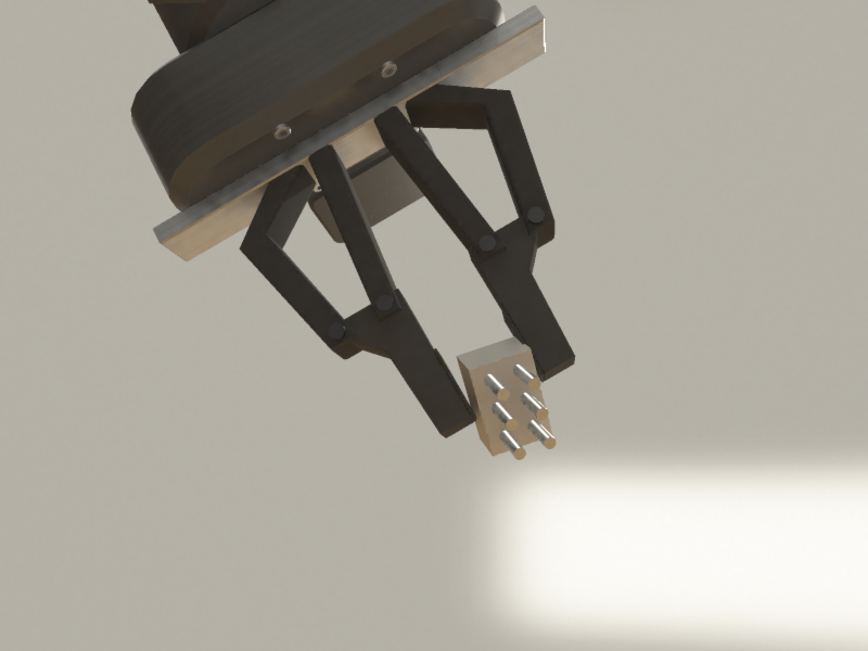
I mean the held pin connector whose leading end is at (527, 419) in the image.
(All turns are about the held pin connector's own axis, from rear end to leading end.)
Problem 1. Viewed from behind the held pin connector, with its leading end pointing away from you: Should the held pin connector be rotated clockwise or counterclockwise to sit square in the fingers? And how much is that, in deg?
clockwise, 14°
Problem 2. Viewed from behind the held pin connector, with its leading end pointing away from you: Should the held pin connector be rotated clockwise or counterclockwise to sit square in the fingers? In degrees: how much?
clockwise, 14°
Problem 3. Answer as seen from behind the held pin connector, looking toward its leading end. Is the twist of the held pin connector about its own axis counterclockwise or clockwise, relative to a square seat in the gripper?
counterclockwise
